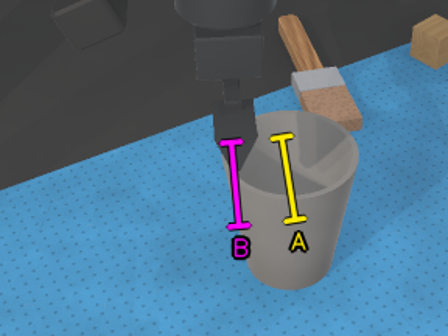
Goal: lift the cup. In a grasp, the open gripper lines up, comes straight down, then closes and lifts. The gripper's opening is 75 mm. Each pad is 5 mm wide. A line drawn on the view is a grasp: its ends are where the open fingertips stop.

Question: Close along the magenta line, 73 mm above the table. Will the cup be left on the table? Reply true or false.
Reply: true
